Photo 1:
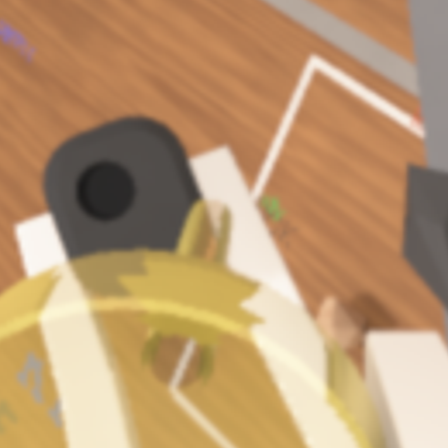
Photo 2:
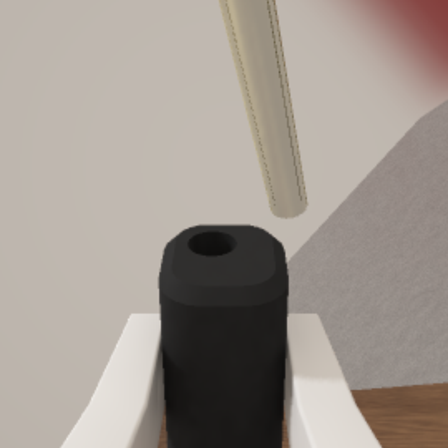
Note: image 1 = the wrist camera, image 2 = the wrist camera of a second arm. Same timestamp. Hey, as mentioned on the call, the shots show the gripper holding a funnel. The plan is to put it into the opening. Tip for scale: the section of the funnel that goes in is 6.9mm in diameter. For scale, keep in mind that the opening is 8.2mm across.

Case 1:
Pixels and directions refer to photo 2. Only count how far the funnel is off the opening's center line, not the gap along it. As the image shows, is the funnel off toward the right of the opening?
Yes
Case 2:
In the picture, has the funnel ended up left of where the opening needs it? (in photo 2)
No
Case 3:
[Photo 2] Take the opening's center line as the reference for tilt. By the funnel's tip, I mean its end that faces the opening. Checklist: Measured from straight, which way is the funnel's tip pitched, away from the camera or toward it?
The tip is pitched 13° away from the camera.
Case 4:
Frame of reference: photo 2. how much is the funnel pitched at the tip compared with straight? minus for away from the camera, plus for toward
-13°
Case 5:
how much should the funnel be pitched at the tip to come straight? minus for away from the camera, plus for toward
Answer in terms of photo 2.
+13°
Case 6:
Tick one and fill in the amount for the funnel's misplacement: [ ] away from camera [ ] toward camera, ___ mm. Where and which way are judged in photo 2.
Toward camera, 7.9 mm
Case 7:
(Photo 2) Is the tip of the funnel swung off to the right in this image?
Yes.
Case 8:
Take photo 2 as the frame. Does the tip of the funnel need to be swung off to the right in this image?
No.
